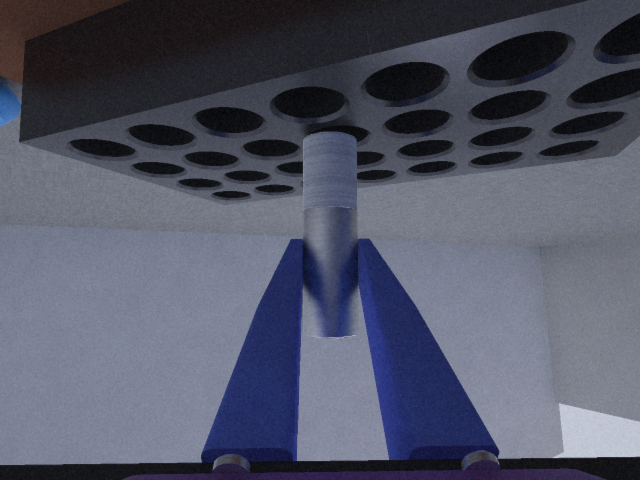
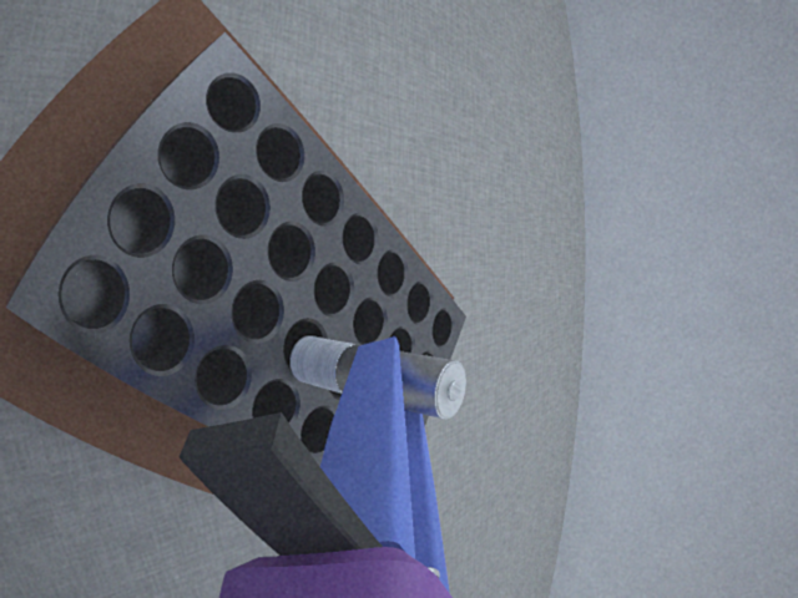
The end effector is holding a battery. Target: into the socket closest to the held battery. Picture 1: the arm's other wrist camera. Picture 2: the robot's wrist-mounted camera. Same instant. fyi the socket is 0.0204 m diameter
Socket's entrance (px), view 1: (339, 138)
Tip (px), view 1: (329, 140)
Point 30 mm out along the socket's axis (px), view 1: (342, 223)
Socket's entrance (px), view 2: (306, 346)
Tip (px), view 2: (307, 359)
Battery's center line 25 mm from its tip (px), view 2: (354, 370)
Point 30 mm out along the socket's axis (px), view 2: (360, 357)
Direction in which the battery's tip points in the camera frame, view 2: [-0.80, -0.06, 0.60]
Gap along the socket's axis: 1.7 mm
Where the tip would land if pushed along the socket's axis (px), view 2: (305, 358)
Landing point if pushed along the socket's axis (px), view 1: (329, 135)

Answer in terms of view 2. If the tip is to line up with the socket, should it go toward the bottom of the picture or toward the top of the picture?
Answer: Up

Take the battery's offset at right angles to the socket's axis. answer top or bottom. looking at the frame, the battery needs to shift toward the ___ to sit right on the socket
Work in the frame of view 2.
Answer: top

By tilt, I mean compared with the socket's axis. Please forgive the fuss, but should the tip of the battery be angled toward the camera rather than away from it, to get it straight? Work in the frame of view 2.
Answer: No

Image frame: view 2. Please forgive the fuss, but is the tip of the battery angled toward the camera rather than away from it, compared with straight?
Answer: Yes
